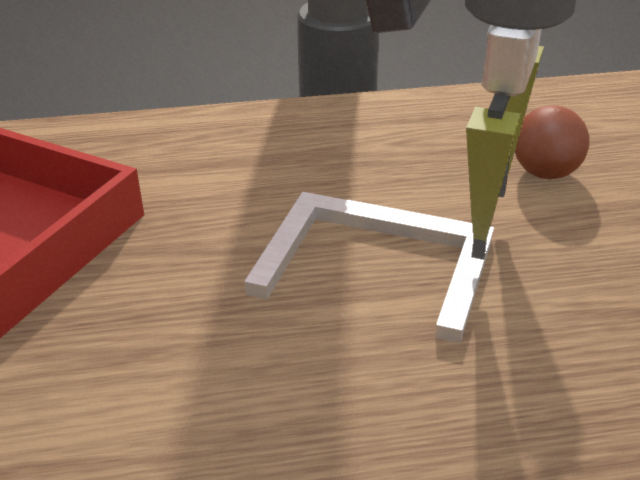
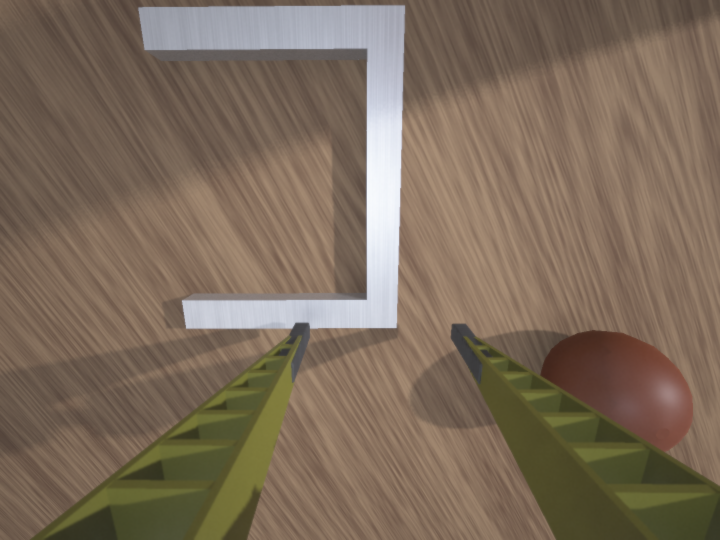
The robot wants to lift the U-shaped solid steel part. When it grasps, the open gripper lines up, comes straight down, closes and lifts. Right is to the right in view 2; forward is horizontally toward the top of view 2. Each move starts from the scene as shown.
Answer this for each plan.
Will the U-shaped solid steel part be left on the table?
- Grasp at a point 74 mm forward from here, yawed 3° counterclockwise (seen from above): Yes
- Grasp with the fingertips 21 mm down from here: Yes
